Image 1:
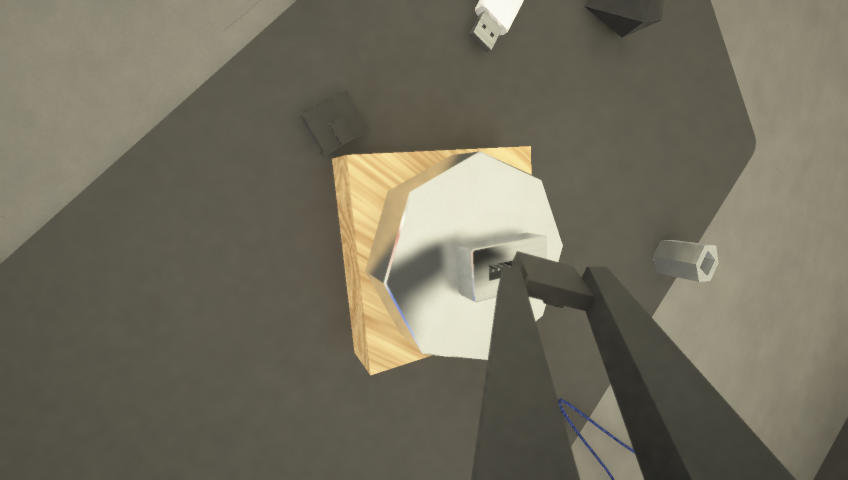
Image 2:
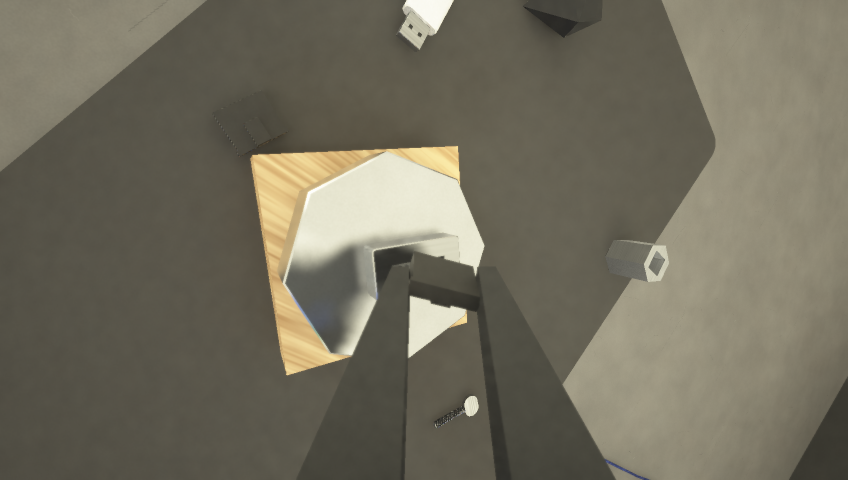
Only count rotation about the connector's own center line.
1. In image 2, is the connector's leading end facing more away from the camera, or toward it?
Away

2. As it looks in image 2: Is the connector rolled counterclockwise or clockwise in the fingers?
Clockwise

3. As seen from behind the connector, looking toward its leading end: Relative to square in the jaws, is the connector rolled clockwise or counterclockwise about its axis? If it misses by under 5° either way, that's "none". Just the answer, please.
Clockwise
